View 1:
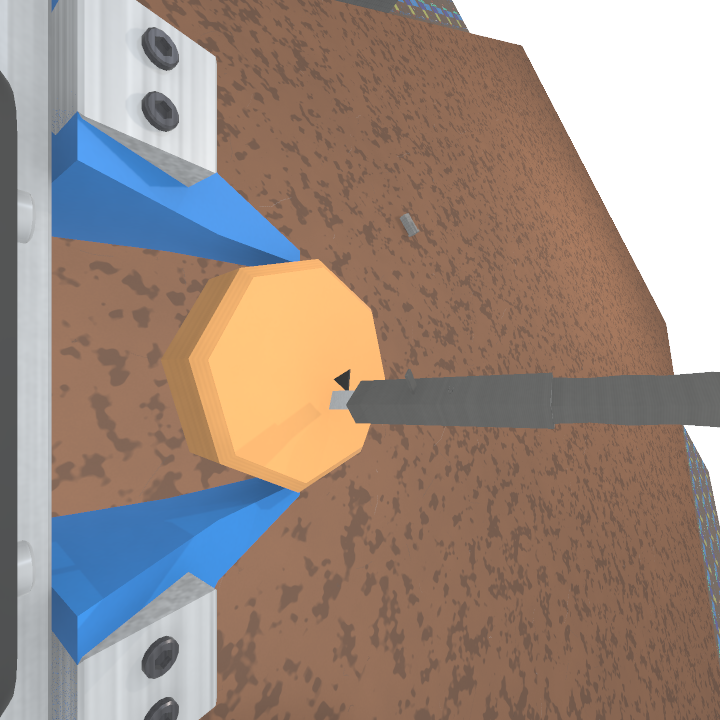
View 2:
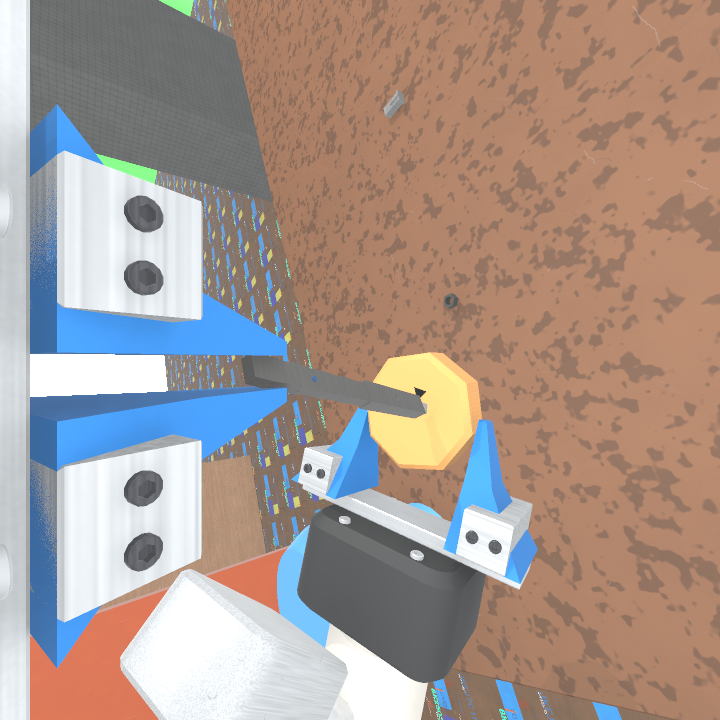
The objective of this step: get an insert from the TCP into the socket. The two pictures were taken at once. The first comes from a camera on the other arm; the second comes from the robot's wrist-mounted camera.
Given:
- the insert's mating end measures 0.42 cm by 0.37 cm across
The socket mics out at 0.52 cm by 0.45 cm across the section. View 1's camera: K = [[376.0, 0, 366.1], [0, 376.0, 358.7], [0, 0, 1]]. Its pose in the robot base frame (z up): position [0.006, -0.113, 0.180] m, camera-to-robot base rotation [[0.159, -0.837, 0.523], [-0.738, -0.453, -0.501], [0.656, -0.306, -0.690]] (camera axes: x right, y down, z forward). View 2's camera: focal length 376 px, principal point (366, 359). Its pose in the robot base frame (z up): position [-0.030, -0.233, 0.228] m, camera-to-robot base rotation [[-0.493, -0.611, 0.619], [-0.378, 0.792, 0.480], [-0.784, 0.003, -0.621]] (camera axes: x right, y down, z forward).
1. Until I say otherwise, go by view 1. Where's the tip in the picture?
(333, 401)

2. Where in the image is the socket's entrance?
(344, 380)

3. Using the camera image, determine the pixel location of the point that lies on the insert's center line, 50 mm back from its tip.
(601, 399)

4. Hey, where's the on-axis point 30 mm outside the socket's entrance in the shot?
(458, 384)

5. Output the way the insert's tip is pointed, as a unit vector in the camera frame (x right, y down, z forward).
[-0.85, 0.07, 0.52]

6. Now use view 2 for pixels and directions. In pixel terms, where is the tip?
(424, 408)

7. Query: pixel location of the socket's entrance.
(419, 393)

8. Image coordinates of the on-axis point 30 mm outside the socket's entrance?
(380, 399)

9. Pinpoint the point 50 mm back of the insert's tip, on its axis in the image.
(349, 391)

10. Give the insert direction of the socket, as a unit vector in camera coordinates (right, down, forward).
[0.57, 0.00, 0.83]

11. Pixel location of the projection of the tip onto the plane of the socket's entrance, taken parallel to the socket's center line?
(427, 408)

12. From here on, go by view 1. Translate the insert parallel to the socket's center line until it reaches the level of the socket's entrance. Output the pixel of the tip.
(326, 401)

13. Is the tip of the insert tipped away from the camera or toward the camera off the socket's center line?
Toward

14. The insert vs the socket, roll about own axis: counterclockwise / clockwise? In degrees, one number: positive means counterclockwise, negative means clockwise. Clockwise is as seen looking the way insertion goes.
44

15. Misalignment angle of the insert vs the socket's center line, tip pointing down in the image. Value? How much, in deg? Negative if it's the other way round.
4

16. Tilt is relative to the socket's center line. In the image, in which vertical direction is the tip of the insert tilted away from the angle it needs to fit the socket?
Down

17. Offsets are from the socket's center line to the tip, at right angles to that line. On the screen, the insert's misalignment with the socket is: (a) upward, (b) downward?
(b) downward

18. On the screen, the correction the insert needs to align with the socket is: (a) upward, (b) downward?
(a) upward

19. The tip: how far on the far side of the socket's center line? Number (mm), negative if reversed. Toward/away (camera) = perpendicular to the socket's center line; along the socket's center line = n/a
-4.9

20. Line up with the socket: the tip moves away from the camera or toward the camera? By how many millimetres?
Away, 4.9 mm

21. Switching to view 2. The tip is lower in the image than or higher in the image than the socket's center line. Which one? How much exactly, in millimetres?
Lower, 6.7 mm
